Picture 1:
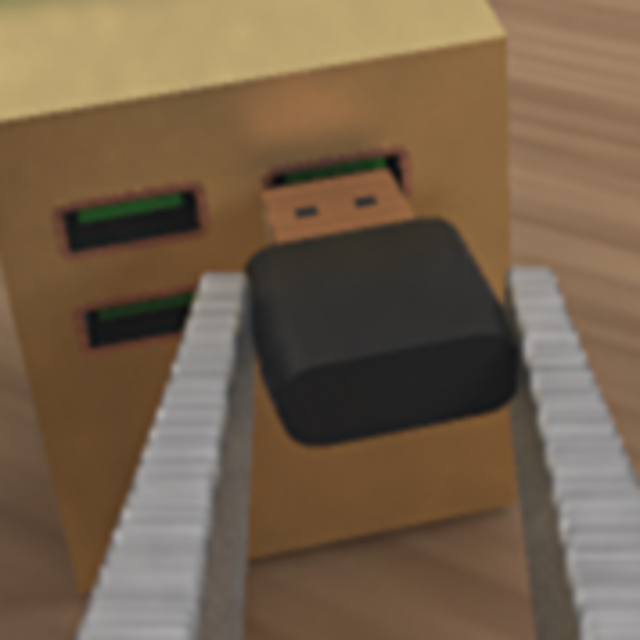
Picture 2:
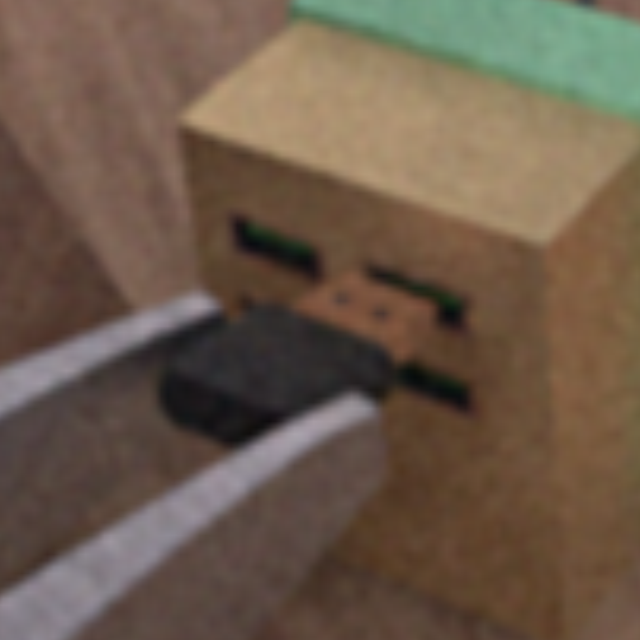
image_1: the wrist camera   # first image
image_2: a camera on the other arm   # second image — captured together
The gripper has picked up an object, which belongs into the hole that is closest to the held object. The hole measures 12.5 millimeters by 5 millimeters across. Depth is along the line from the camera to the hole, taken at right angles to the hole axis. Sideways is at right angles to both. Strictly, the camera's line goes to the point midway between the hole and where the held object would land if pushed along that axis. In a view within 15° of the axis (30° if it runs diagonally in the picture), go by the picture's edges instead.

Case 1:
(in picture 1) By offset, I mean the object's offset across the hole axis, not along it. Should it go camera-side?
No.
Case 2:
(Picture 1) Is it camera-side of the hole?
Yes.
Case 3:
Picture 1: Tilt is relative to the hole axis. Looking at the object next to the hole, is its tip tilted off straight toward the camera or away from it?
Its tip is tilted off away from the camera.
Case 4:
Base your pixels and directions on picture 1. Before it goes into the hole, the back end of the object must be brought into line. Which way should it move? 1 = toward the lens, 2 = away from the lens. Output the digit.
2
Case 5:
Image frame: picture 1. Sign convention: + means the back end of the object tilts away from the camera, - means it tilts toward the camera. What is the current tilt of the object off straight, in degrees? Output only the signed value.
-12
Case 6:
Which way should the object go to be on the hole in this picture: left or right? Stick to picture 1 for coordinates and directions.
right
